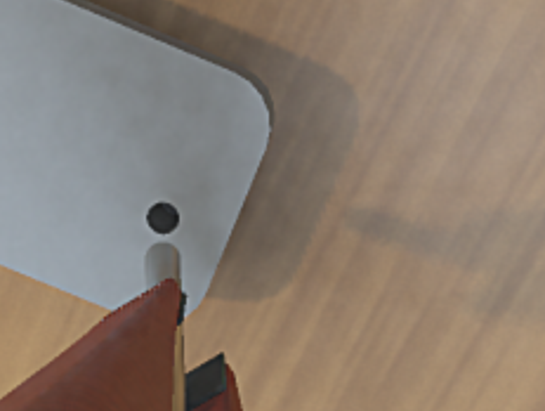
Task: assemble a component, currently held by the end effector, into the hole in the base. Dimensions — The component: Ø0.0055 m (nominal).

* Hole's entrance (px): (163, 218)
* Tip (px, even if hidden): (162, 255)
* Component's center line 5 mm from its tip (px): (163, 271)
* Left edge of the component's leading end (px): (148, 256)
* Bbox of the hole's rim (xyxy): [146, 202, 179, 234]
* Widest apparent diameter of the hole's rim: 33 px
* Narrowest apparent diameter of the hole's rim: 32 px
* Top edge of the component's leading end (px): (162, 242)
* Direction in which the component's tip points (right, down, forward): [-0.09, -0.51, 0.86]

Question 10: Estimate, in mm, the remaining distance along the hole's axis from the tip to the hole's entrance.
Unclear from nearly end-on: about 4 to 22 mm. A look from the side would help.
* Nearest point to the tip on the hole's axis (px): (145, 241)
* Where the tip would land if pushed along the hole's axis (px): (178, 231)
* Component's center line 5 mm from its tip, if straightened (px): (157, 263)

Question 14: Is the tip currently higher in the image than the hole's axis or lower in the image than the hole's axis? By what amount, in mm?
2.3 mm lower

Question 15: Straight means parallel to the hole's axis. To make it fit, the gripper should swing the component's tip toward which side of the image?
Right

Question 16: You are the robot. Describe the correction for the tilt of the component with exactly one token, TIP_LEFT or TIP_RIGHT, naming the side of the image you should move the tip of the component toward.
TIP_RIGHT

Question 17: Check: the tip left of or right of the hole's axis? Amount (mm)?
2.8 mm right

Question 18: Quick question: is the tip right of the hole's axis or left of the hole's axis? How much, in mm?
2.8 mm right

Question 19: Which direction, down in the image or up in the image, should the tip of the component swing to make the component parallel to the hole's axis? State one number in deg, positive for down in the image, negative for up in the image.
16.0
